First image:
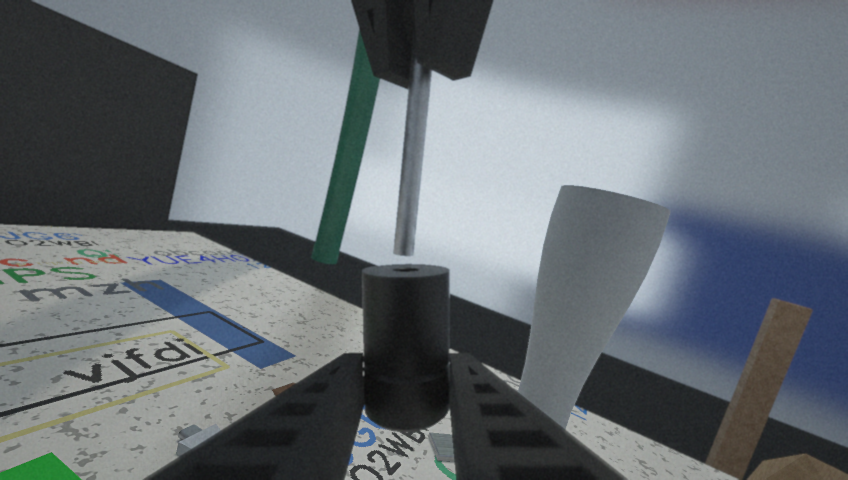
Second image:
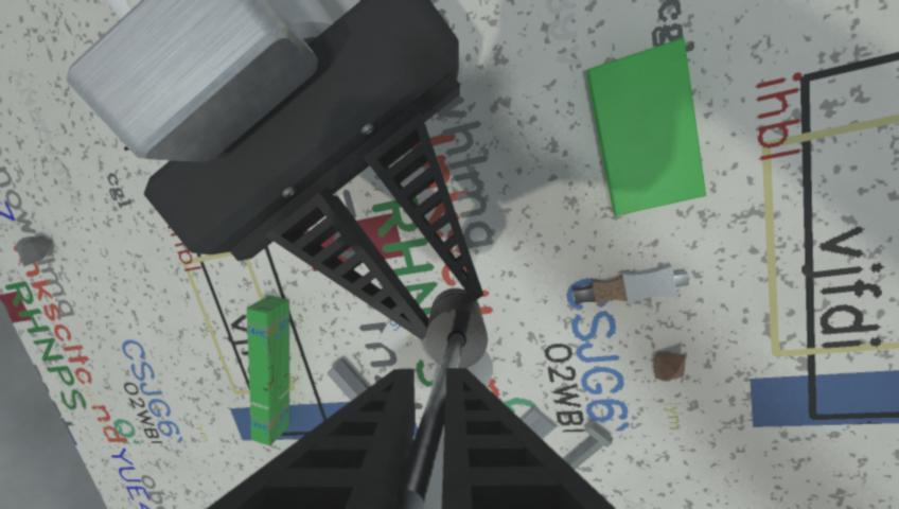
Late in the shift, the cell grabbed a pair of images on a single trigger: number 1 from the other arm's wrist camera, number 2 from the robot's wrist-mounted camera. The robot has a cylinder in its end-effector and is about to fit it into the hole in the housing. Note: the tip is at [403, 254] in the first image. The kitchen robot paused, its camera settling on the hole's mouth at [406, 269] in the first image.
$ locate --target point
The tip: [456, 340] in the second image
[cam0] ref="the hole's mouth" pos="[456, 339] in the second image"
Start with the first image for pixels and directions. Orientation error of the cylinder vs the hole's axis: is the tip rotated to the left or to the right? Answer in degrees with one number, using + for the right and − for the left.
-6
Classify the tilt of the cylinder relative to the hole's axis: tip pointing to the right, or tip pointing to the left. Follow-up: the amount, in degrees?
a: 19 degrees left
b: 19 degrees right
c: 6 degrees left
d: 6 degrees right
c
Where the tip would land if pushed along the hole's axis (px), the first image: [403, 270]
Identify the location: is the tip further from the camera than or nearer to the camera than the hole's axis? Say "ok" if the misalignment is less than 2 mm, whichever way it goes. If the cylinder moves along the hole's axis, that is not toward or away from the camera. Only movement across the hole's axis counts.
ok
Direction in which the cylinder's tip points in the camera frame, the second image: [0.13, -0.16, 0.98]
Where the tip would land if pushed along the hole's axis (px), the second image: [456, 336]
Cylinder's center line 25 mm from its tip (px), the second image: [446, 376]
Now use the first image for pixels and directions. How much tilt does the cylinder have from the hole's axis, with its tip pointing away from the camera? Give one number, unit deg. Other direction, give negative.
4
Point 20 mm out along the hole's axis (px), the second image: [457, 364]
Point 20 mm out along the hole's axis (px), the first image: [405, 181]
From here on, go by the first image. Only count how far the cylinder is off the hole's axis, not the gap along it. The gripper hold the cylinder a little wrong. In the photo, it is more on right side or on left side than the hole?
Left side
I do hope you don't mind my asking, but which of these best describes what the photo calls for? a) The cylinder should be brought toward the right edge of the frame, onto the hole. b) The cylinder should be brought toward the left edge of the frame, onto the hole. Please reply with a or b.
a
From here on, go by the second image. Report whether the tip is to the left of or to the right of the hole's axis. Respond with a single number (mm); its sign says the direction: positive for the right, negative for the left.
0.0
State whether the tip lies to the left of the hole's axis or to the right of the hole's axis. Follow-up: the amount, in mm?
0.0 mm
